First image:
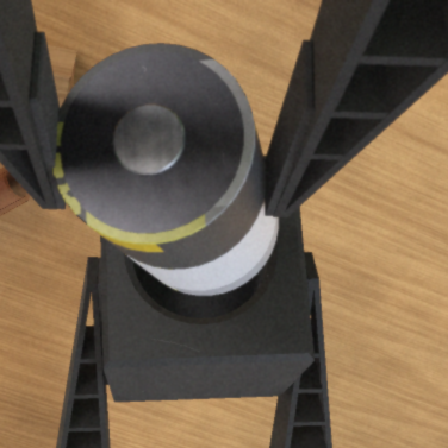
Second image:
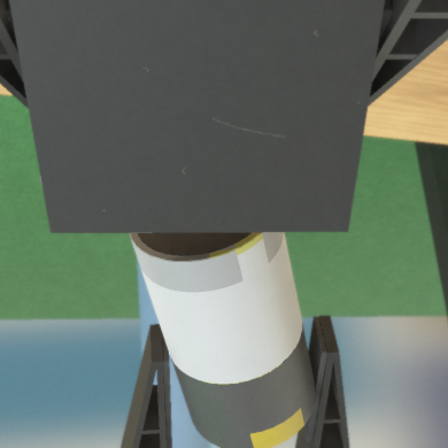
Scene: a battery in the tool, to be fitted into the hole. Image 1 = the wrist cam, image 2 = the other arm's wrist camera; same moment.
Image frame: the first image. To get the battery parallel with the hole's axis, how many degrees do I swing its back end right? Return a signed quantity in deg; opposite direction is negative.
+10
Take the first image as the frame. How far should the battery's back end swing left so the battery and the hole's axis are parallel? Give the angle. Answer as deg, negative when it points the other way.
-10
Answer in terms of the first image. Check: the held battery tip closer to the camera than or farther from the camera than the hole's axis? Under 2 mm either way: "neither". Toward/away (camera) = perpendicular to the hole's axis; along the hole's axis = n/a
neither
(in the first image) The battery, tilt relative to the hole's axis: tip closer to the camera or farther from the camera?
farther
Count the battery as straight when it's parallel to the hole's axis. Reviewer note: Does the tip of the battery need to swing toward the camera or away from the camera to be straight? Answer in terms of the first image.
The tip needs to swing 10° toward the camera.
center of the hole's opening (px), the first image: (200,250)
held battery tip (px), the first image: (205,224)
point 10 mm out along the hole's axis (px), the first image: (202,236)
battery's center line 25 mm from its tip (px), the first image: (187,197)
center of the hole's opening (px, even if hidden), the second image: (201,137)
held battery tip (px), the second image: (201,210)
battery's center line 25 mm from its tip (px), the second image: (224,295)
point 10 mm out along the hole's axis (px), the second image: (201,175)
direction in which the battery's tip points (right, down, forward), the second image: [-0.22, -0.82, -0.53]
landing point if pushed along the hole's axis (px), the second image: (201,138)
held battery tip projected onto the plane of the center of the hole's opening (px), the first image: (200,251)
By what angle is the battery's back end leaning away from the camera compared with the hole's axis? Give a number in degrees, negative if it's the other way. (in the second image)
-7
